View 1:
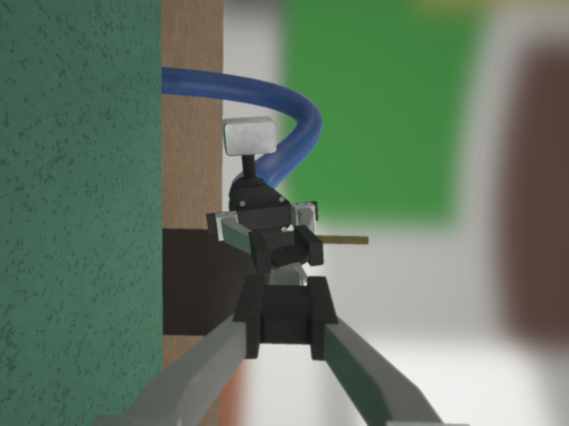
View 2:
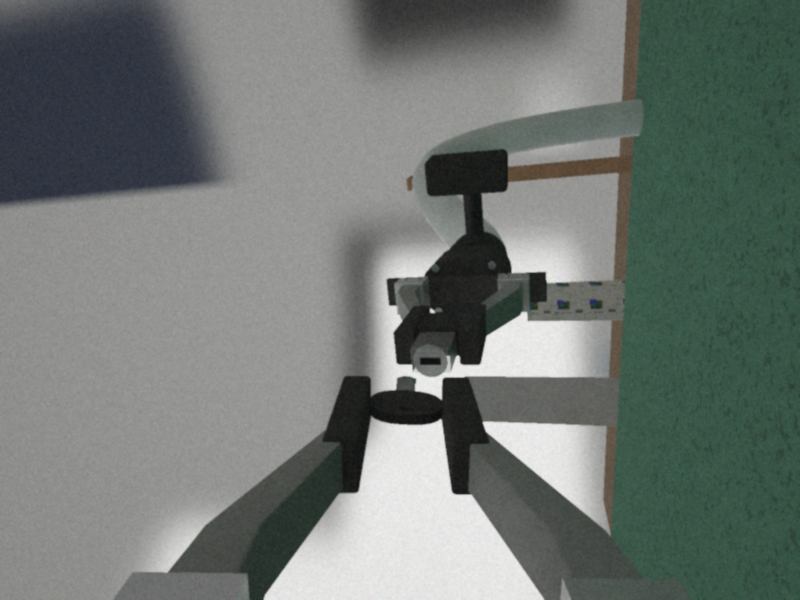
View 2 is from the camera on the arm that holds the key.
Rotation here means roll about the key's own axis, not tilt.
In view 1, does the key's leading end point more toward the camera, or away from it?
toward
